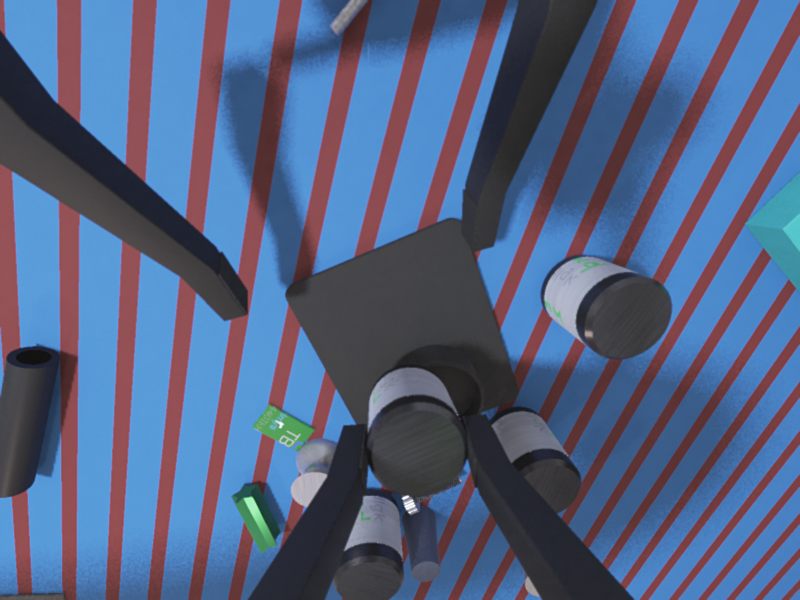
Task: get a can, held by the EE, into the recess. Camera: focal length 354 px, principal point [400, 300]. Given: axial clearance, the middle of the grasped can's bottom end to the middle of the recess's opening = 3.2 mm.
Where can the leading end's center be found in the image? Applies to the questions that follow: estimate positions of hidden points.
[408, 400]

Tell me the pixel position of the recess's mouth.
[439, 403]

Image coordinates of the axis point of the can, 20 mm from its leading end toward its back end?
[412, 420]

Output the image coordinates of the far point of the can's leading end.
[416, 431]

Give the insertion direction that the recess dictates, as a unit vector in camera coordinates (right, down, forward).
[-0.08, -0.33, 0.94]

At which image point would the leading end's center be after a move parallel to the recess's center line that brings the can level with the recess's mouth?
[407, 396]

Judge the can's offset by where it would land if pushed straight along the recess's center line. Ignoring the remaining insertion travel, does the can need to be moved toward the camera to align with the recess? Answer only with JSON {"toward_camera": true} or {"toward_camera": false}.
{"toward_camera": false}

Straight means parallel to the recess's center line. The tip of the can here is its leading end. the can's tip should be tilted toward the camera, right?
yes

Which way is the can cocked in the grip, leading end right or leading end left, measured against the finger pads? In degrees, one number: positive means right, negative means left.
-3
